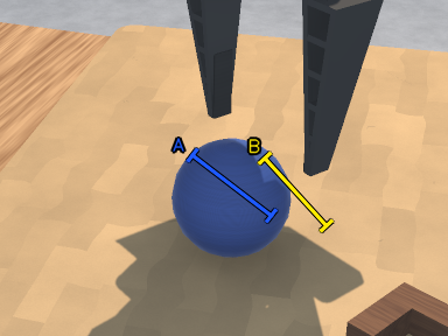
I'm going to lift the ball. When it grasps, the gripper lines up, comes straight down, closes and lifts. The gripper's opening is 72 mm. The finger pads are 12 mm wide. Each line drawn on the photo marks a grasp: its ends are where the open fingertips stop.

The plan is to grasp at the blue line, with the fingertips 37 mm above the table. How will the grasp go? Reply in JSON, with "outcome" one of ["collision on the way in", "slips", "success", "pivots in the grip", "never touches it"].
{"outcome": "success"}
